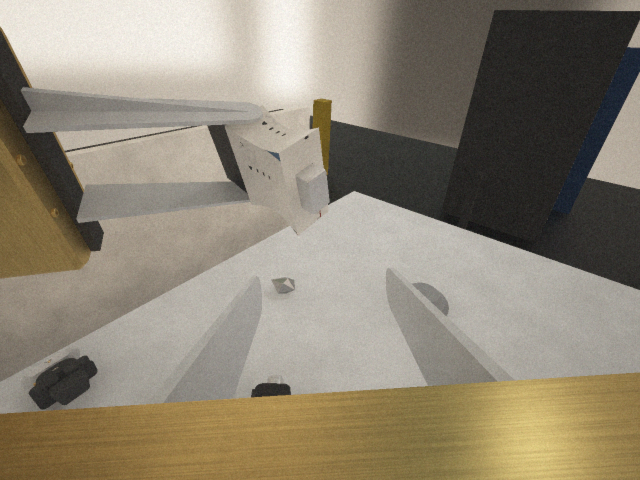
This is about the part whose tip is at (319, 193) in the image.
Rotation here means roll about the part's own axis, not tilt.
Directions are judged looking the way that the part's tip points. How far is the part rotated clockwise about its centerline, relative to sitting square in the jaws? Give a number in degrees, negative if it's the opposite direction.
9
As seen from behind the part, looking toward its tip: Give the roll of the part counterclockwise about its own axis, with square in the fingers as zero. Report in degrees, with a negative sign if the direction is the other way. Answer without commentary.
-9
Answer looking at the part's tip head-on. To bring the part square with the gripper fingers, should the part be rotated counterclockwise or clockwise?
Clockwise
